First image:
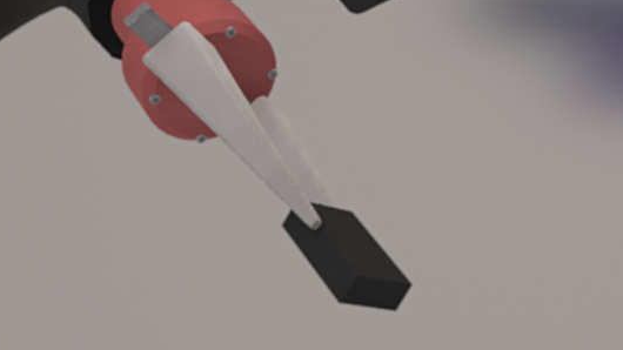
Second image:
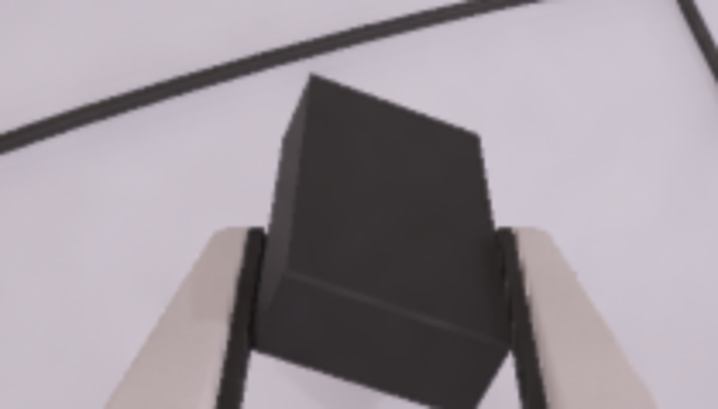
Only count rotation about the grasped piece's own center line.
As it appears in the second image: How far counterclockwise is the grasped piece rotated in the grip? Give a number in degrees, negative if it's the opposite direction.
-22.5
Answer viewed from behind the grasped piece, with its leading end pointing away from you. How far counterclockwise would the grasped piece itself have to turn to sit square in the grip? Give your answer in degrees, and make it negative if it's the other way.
+22.5
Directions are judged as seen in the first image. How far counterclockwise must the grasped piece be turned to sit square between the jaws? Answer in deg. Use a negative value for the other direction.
-22.5
